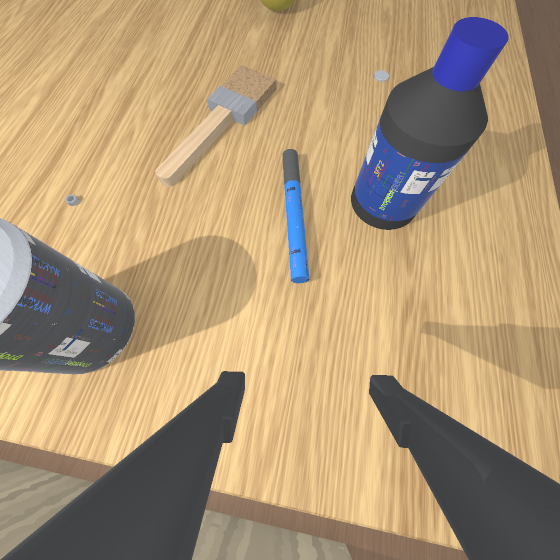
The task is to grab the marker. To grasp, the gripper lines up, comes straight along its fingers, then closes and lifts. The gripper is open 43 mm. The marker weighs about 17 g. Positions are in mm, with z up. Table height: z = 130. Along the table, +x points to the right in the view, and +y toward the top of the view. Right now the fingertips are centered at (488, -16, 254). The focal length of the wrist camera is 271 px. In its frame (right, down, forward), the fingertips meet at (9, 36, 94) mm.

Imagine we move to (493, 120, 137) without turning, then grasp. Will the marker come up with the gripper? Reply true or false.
true

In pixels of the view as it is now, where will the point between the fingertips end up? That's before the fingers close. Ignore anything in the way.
(294, 228)

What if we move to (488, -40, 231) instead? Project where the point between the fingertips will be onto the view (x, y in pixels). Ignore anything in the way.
(303, 449)

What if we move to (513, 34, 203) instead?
(337, 293)

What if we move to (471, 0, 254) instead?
(259, 338)

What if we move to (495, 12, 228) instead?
(314, 320)

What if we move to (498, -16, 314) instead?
(418, 379)

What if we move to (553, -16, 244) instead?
(472, 383)

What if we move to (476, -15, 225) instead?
(273, 382)

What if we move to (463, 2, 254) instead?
(238, 333)
